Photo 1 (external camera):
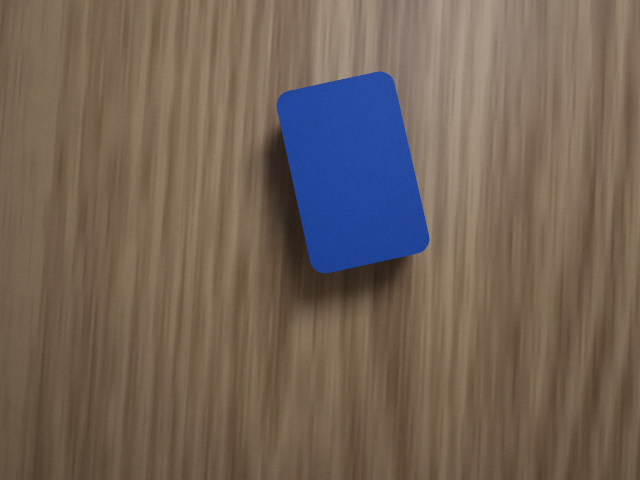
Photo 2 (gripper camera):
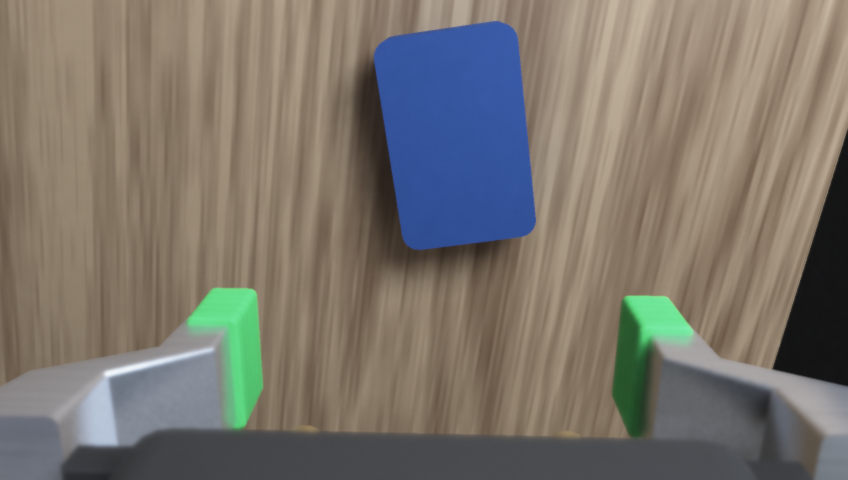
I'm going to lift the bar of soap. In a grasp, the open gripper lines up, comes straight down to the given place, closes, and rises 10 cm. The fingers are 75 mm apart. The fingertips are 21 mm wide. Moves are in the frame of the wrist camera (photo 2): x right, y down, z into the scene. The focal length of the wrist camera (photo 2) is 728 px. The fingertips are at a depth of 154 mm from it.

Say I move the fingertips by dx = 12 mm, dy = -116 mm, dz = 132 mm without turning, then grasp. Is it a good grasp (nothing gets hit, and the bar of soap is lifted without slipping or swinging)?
No.
